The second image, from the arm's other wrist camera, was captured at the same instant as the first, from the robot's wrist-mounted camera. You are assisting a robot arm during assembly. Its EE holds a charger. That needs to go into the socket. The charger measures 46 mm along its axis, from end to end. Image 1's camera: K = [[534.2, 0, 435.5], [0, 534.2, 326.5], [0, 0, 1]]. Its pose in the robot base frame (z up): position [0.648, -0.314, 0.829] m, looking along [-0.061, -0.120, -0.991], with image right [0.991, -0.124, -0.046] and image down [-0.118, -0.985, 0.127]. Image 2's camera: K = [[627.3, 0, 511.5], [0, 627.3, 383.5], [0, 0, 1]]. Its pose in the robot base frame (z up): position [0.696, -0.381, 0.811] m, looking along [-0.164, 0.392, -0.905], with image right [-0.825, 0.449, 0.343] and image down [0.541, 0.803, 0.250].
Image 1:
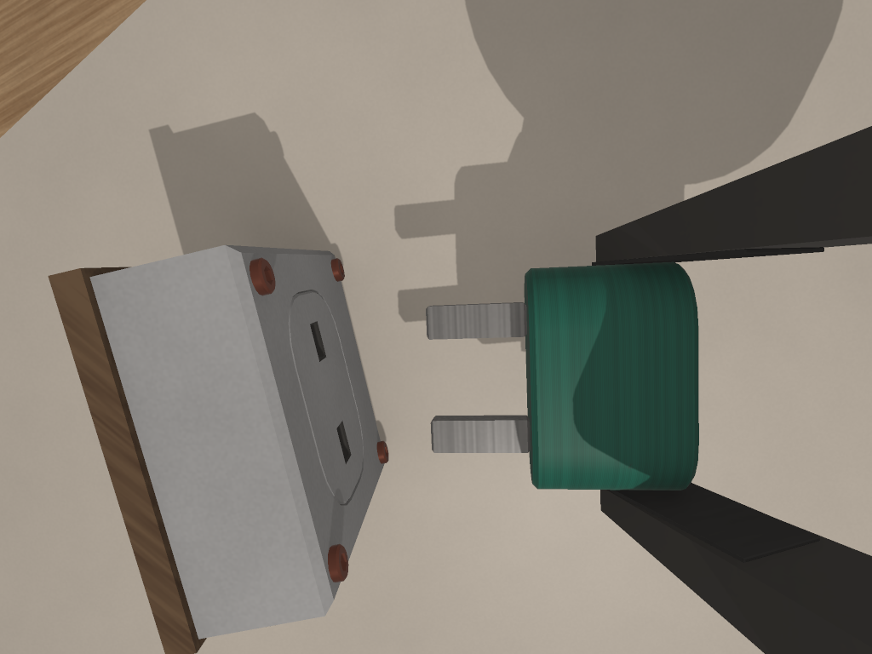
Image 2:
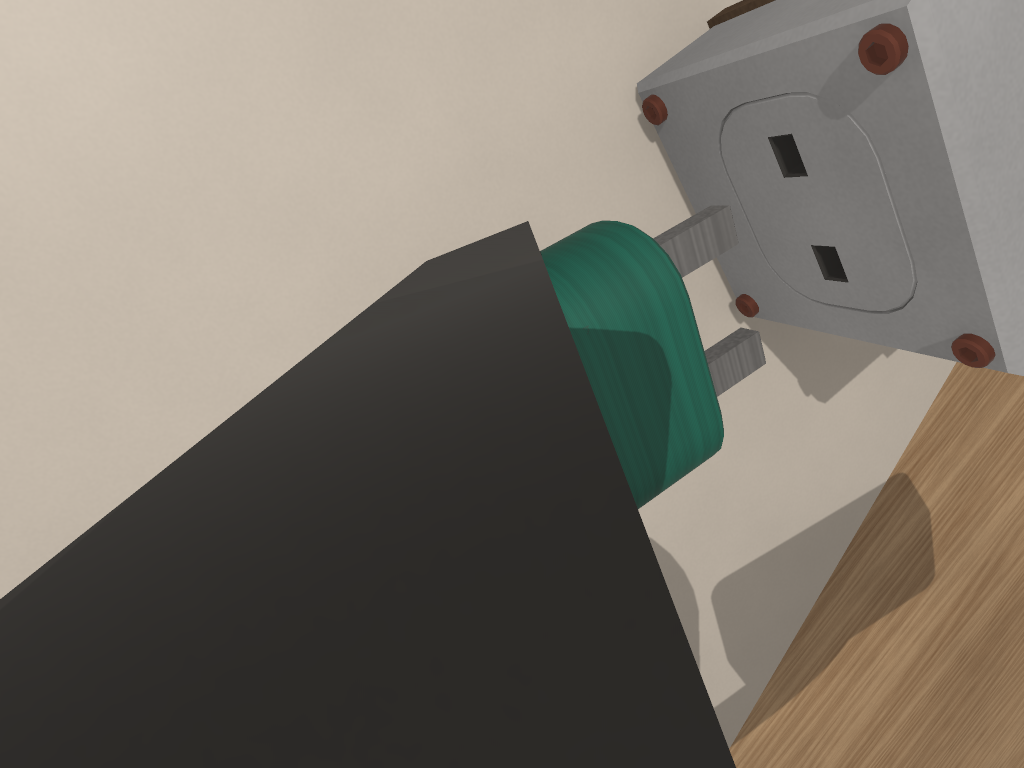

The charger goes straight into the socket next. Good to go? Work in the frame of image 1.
No. Swing the charger's back end 11° toward the top of the picture and 3° to the far side, pivoting on its tip. Roll it 3° counterclockwise, as seen from its back end. Move the charger 1 mm toward the top of the picture and 5 mm to the far side. Then guide it straight in.
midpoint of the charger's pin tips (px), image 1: (429, 378)
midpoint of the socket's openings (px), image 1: (331, 392)
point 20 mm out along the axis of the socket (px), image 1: (424, 372)
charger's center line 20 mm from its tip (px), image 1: (534, 376)
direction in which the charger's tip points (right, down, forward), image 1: [-0.99, 0.03, 0.14]
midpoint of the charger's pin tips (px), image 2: (741, 286)
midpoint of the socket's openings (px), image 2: (809, 212)
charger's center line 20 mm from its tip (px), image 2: (648, 345)
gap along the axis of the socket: 21 mm
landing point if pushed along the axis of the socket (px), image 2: (834, 210)
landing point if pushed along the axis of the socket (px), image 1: (325, 400)
